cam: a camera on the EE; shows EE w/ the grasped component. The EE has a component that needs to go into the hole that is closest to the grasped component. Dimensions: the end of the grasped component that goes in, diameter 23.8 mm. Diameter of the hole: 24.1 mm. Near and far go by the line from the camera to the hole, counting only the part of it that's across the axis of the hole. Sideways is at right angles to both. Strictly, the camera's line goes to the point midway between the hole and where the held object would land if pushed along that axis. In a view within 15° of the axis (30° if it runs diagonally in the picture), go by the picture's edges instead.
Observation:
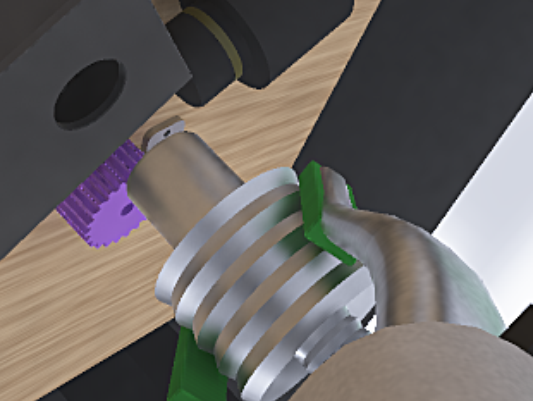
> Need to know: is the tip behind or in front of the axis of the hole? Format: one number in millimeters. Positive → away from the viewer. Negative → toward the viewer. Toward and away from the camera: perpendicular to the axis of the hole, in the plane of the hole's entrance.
-5.6

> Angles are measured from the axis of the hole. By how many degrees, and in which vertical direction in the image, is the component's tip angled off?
3° up

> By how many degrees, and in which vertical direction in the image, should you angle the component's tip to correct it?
3° down
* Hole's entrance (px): (91, 95)
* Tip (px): (161, 164)
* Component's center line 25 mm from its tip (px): (225, 232)
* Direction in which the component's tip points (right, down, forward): [-0.67, -0.65, 0.36]
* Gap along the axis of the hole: 33.2 mm
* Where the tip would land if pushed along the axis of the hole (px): (82, 87)
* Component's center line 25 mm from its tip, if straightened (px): (228, 228)
